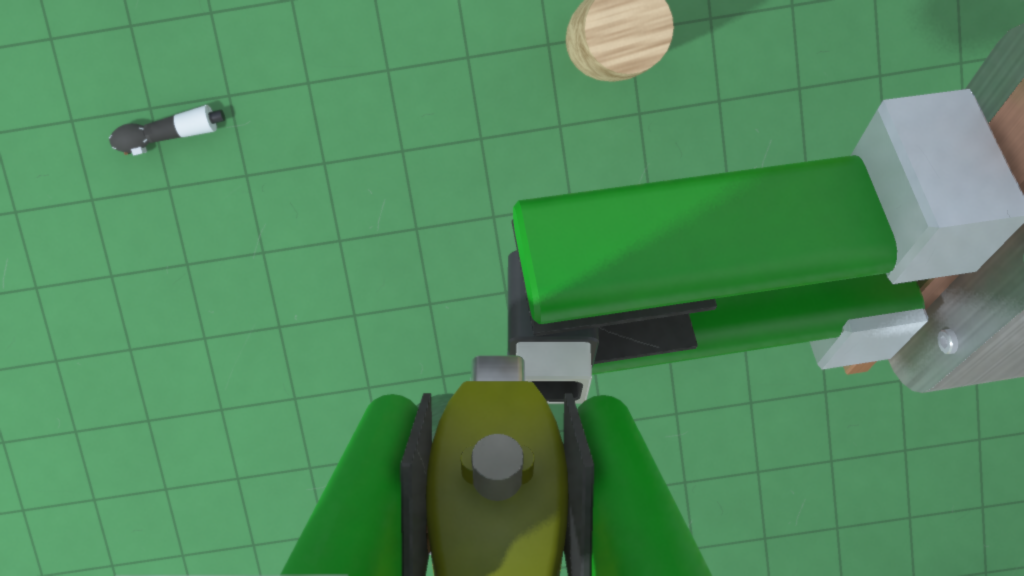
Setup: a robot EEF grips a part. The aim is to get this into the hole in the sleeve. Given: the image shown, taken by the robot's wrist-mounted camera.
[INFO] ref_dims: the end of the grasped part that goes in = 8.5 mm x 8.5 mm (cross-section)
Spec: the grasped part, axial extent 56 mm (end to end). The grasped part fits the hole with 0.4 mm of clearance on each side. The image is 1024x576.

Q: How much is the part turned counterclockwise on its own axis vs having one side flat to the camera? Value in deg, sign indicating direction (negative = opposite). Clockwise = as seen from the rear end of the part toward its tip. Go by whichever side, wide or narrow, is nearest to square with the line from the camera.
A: 0
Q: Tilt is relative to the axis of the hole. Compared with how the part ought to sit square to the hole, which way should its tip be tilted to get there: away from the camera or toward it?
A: Toward it
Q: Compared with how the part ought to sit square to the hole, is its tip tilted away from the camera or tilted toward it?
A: Away from the camera
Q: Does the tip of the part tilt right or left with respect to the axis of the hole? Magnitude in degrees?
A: 0°
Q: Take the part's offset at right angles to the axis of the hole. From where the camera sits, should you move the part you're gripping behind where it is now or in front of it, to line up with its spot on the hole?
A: Behind
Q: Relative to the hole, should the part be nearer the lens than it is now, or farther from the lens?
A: Farther
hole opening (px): [552, 391]
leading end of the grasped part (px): [498, 369]
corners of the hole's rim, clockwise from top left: [526, 381], [581, 381], [577, 401], [524, 400]
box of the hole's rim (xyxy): [524, 381, 581, 401]
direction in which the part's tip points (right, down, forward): [0.00, -0.77, 0.64]
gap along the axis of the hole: 1 mm
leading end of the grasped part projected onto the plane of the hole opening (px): [498, 364]
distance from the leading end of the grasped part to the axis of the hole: 16 mm
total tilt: 12°
